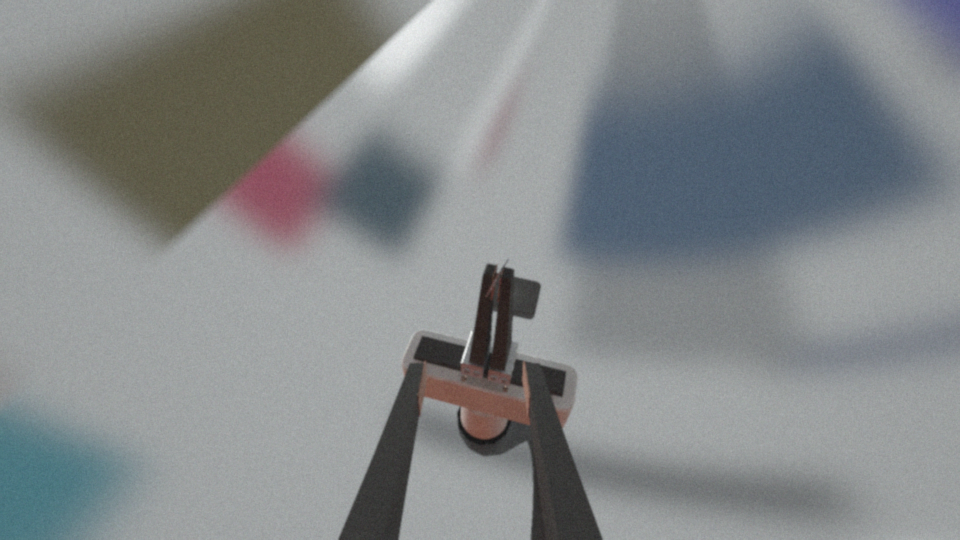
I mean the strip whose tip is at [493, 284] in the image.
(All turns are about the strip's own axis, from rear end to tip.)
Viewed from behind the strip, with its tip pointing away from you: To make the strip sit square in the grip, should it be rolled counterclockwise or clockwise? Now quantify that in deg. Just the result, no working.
17.6° clockwise
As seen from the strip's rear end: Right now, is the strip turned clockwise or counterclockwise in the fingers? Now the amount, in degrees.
17.6° counterclockwise
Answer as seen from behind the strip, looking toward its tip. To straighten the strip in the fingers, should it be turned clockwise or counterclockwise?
Clockwise
